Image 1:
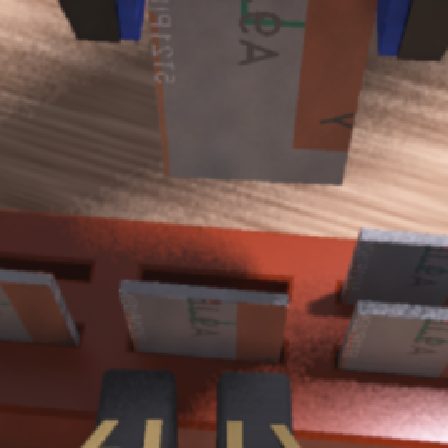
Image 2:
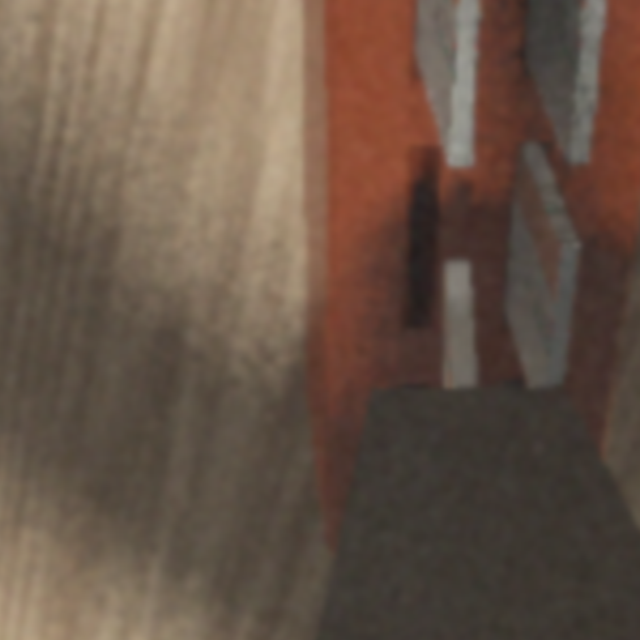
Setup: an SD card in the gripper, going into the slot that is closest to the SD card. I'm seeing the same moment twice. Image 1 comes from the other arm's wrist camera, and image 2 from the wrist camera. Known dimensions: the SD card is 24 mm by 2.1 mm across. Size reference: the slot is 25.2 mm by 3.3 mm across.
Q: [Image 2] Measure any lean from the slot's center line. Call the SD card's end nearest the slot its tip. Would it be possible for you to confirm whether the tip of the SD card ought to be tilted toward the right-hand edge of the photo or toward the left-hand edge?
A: It ought to be tilted toward the left-hand edge.
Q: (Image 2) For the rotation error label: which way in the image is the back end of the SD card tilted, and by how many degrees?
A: Left, 7°
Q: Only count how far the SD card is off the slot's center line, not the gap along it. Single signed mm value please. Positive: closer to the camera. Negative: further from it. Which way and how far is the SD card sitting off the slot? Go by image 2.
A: 6
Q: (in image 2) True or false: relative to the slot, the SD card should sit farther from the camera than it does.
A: True
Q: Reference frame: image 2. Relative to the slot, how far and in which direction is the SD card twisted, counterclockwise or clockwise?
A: It's twisted 2° counterclockwise.
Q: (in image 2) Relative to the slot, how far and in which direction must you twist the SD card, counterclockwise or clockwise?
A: Twist it 2° clockwise.
